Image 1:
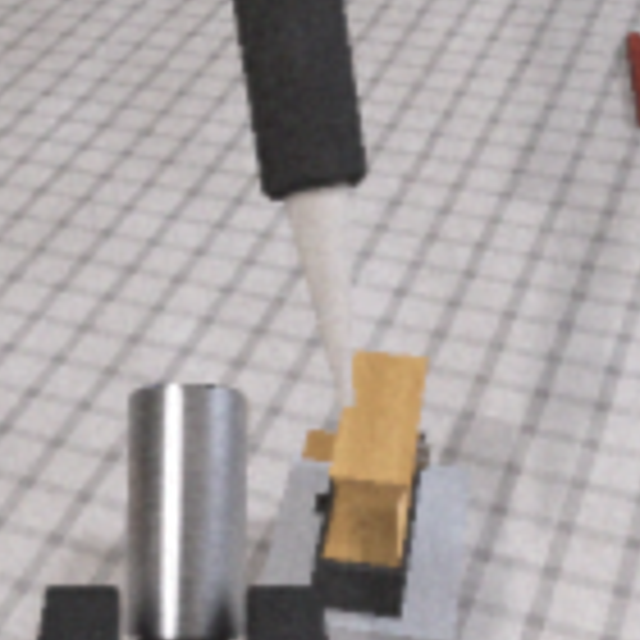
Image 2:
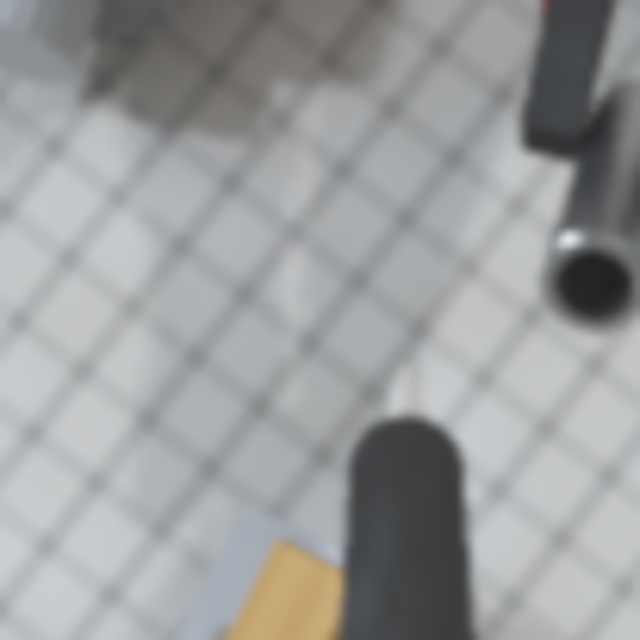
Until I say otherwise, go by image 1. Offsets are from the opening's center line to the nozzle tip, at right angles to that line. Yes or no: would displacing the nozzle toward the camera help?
Yes

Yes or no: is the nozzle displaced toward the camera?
No

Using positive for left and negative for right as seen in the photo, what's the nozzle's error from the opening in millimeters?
-18.0 mm

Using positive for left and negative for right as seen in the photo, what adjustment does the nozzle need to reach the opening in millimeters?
+18.0 mm

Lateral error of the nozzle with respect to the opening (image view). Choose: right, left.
Right

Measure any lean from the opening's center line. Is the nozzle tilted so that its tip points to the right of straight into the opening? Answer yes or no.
yes

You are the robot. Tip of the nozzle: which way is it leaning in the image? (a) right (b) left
a

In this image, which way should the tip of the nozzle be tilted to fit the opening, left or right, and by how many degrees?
Left, 10.1 degrees

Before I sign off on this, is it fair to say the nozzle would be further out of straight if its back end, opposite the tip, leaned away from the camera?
No
